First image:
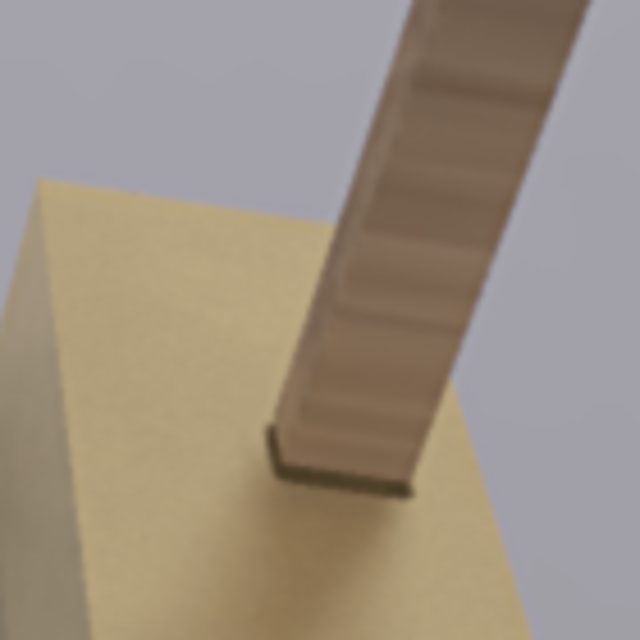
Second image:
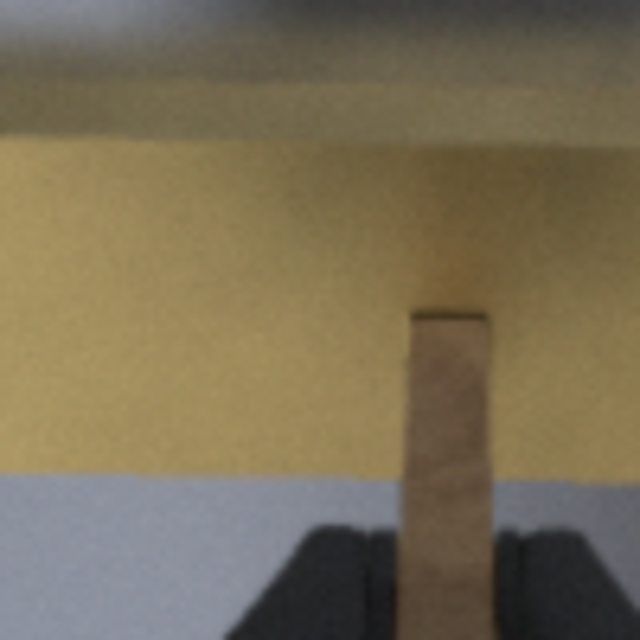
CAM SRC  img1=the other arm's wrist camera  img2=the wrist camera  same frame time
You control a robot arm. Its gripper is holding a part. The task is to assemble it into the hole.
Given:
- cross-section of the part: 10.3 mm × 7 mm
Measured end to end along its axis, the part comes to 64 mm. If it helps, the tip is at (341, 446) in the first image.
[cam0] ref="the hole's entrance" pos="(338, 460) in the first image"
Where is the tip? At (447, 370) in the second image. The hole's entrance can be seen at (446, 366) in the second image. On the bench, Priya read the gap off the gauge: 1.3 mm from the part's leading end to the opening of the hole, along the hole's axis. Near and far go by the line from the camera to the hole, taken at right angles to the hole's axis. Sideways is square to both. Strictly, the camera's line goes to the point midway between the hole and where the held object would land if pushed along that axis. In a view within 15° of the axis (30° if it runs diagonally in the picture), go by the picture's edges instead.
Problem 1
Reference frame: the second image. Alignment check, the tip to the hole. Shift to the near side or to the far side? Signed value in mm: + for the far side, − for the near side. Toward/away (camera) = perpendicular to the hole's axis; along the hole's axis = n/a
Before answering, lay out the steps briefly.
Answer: The second image: tip at (447, 370), hole at (446, 366)
The first image: tip at (341, 446), hole at (338, 460)
Let g be the gap along the axis, d the offset away from the second image's camera, and s the offset to the right in the second image
s ≈ 0.1 mm
In the second image it looks 0.4 mm out along the axis: 0.38 g + 0.93 d = 0.4
In the first image it looks 1.1 mm out along the axis: 0.85 g + 0.17 d + 0.51 s = 1.1
Solving: g = 1.3 mm, d = -0.1 mm
So: 0.1

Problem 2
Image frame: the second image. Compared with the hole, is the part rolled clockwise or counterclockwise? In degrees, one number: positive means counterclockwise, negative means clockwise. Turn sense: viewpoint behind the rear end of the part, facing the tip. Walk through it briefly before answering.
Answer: Across its tip, its midline runs from (410, 370) to (485, 371)
Matched to the hole, that would run from (410, 370) to (485, 371)
So it's rolled about 0°
So: 0
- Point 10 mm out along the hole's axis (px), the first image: (375, 356)
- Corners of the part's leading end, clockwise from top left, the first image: (271, 411), (399, 430), (413, 482), (283, 463)
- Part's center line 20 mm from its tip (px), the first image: (418, 231)
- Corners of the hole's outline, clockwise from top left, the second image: (408, 312), (487, 314), (484, 418), (407, 417)
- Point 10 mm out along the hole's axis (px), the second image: (446, 408)
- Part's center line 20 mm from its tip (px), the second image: (446, 460)
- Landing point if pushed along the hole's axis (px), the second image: (447, 365)
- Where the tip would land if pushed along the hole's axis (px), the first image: (337, 460)
